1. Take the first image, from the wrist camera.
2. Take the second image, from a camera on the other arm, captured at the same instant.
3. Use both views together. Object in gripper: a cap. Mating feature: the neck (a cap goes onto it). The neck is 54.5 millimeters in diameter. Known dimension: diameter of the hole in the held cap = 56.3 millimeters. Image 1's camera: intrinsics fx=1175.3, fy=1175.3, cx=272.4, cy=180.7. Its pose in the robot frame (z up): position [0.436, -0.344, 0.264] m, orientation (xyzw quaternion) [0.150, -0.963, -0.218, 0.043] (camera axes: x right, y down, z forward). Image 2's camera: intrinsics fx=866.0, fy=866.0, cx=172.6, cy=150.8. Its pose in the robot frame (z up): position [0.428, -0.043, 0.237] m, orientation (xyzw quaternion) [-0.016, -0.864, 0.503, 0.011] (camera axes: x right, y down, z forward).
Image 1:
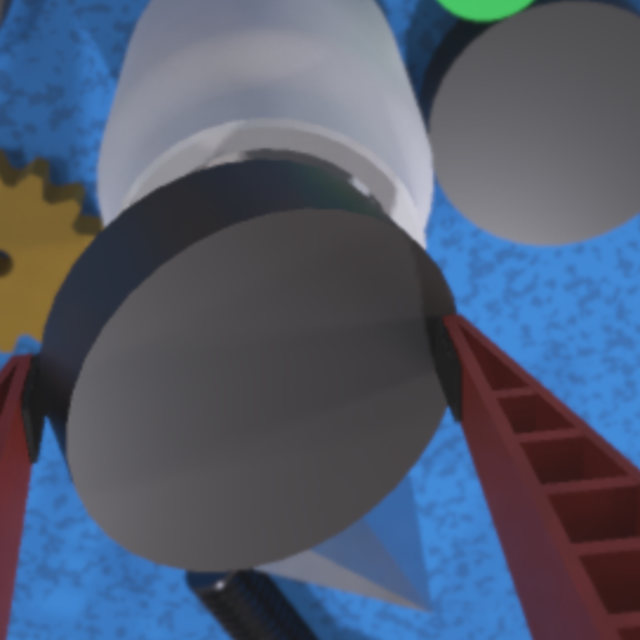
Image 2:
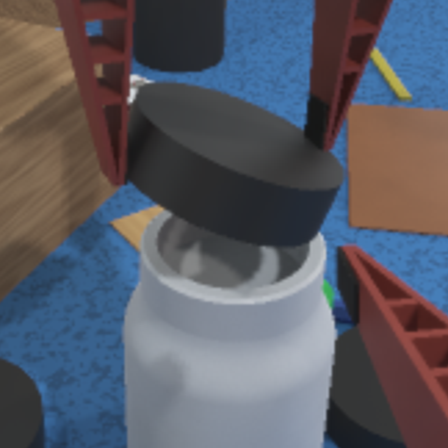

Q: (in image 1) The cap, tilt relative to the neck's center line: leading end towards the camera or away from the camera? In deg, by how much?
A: 0 degrees
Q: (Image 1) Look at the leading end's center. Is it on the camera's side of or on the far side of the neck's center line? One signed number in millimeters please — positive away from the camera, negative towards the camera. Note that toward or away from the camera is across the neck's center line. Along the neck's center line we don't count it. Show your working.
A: Image 1: leading end at (232, 338), neck at (267, 267)
Image 2: leading end at (217, 186), neck at (232, 241)
Let g be the gap along the axis, d the offset away from image 1's camera, and s the offset to the right in image 1
s ≈ -5.7 mm
In image 1 it looks 10.8 mm out along the axis: 0.5 g + 0.87 d + 0.02 s = 10.8
In image 2 it looks 15.0 mm out along the axis: 0.82 g - 0.53 d + 0.24 s = 15.0
Solving: g = 20.5 mm, d = 0.8 mm
So: 0.8
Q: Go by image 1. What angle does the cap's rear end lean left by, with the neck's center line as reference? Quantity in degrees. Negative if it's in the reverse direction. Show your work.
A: Leading end at (232, 338)
10 mm back along its center line: (256, 373)
If it were straight, that would be at (232, 376)
The difference has a component of 24.8 px right
At about 6.77 px/mm, that's 24.8 / 6.77 = 3.7 mm
Its rear end leans asin(3.7 / 10) = 22° that way, so its leading end points left
So: -22
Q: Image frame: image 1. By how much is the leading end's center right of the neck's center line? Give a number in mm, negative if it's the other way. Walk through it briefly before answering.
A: Leading end at (232, 338), neck at (267, 267)
Gap along the axis ≈ 20.5 mm
Pushed straight on, it lands at (234, 272)
Its miss has a component of 33.3 px left
Scale that way ≈ 5.86 px/mm
Offset = 33.3 / 5.86 = 5.7 mm
So: -5.7
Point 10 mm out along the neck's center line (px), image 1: (268, 298)
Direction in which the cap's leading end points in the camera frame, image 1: [-0.38, -0.40, 0.83]
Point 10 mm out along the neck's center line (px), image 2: (233, 212)
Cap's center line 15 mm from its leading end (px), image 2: (237, 139)
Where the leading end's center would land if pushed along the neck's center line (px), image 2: (215, 246)
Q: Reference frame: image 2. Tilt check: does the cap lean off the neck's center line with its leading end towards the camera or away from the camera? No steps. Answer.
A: Towards
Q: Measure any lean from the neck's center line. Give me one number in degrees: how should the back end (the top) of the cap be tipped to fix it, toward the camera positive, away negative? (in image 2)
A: +9°
